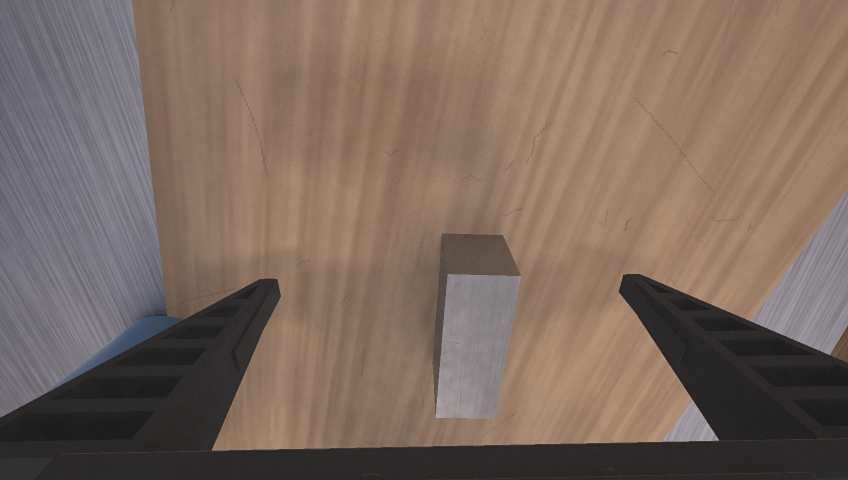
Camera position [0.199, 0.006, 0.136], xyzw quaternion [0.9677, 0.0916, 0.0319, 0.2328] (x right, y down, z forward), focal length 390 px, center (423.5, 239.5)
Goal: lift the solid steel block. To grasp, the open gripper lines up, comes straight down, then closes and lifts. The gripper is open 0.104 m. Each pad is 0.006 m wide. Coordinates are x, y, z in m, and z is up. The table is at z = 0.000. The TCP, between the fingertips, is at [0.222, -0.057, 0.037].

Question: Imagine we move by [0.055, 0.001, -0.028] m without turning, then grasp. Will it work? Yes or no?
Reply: No
